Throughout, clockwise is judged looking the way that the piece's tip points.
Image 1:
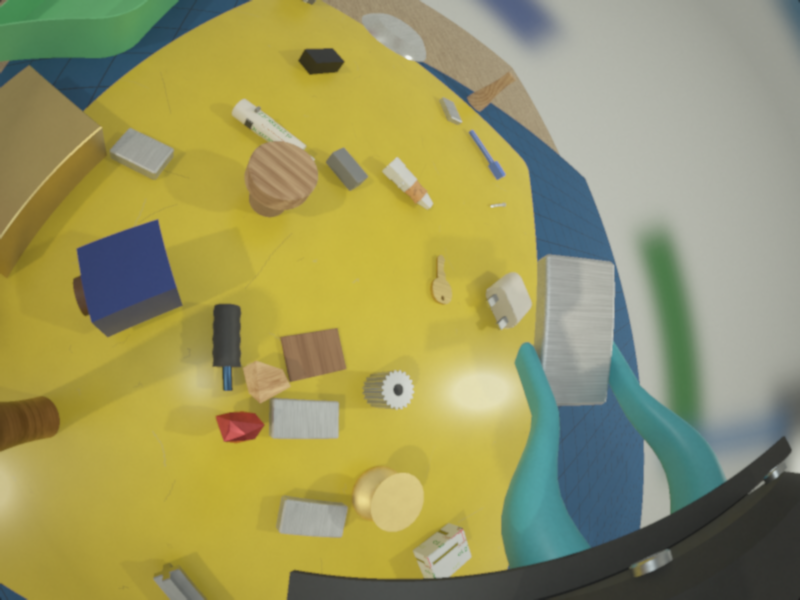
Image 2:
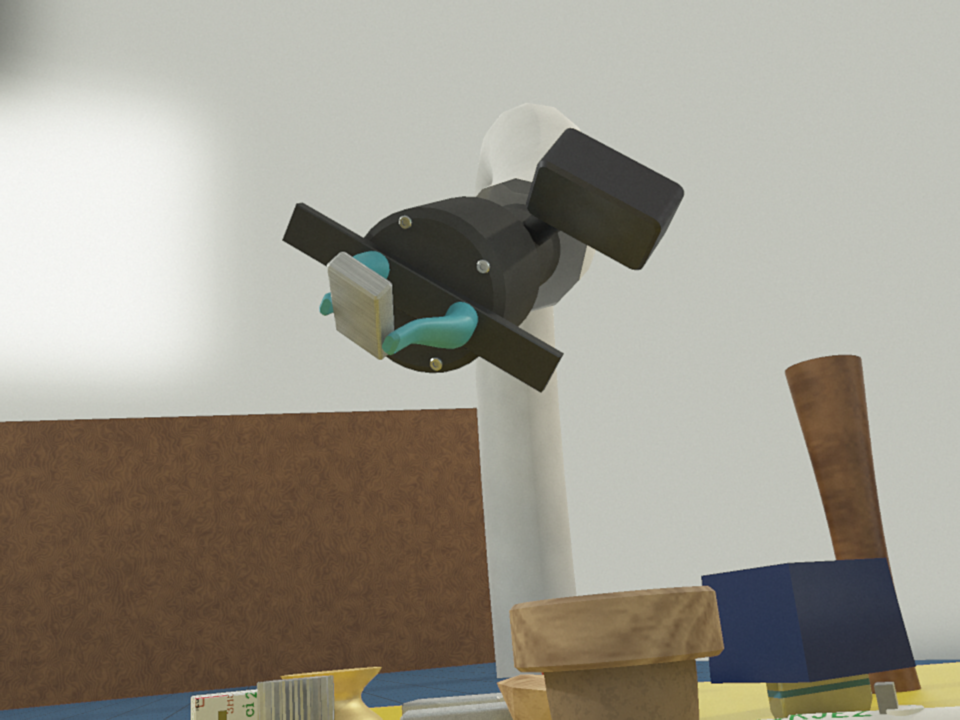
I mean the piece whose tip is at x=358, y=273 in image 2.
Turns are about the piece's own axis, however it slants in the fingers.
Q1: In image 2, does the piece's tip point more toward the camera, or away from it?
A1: Toward
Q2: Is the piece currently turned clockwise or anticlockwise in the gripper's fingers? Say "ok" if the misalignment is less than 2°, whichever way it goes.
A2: Anticlockwise
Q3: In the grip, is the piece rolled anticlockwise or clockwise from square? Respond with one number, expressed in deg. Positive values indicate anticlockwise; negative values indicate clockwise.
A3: 6
